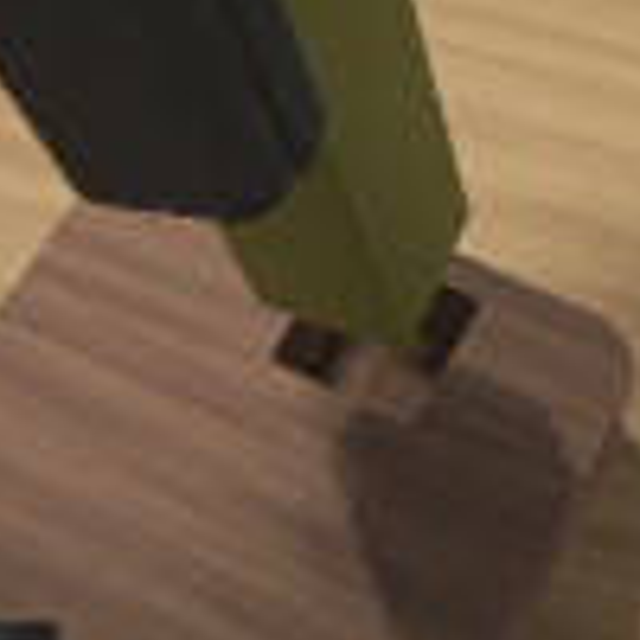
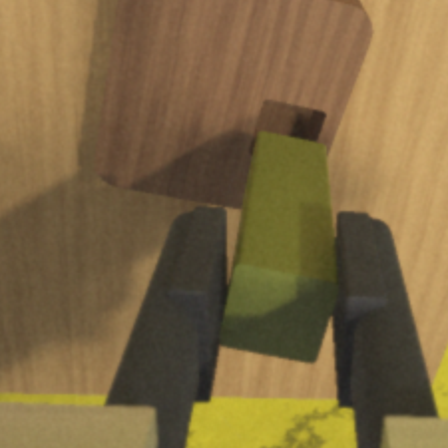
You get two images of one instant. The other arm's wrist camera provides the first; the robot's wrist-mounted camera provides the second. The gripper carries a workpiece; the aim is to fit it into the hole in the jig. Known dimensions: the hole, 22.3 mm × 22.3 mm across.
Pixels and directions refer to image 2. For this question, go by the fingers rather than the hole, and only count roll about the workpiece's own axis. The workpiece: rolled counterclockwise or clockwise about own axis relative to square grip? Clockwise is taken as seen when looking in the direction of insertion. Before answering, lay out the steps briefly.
Across its tip, its midline runs from (251, 161) to (318, 176)
Square in the fingers, that would run from (250, 167) to (319, 170)
So it's rolled about 11° clockwise
Final answer: Clockwise

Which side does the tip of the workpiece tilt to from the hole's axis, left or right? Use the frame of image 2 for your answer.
Right

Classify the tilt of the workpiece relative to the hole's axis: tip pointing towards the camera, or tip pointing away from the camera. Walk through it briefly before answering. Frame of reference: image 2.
If it were straight, the workpiece would be seen about 33° from end-on
It's seen about 25° from end-on
Its rear end leans 33 - 25 = 8° towards the camera, so its tip points away from the camera
Final answer: Away

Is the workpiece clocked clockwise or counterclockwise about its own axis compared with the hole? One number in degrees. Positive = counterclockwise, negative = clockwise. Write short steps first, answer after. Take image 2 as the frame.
Across its tip, its midline runs from (251, 161) to (318, 176)
Matched to the hole, that would run from (251, 159) to (318, 177)
So it's rolled about 3° counterclockwise
Final answer: 3
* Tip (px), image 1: (363, 254)
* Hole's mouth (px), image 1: (376, 329)
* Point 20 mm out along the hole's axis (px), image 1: (374, 253)
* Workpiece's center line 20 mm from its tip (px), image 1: (331, 174)
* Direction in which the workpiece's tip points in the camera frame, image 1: [0.13, 0.32, 0.94]
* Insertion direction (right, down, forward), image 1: [-0.03, 0.39, 0.92]
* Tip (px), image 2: (285, 168)
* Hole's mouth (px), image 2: (287, 133)
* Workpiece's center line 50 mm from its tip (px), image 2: (280, 256)
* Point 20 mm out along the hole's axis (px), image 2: (292, 164)
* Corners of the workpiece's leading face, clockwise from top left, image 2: (258, 129), (327, 144), (310, 205), (244, 191)
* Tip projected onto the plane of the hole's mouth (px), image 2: (279, 131)
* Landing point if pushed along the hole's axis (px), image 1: (367, 344)

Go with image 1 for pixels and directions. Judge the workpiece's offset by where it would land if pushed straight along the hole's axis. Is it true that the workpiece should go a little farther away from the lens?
Yes

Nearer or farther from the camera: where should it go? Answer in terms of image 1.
farther
